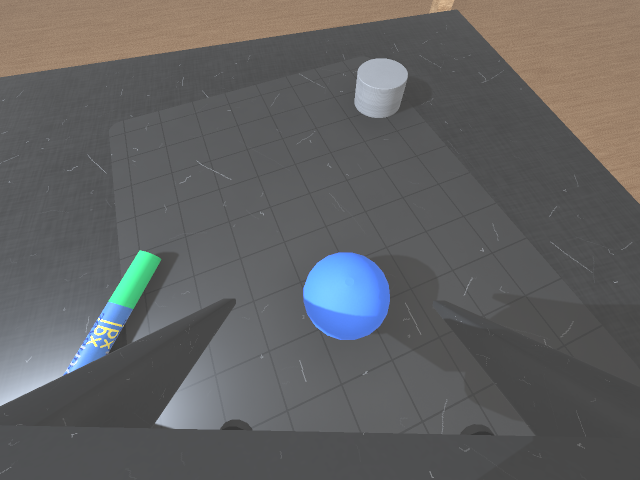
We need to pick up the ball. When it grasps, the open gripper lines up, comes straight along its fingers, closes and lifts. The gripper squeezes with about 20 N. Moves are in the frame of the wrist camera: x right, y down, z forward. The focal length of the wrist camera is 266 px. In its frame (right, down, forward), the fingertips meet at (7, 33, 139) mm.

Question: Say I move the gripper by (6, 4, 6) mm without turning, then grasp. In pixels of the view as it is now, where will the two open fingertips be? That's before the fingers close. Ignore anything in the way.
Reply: (250, 305) and (439, 307)

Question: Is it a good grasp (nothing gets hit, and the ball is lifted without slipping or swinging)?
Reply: No.
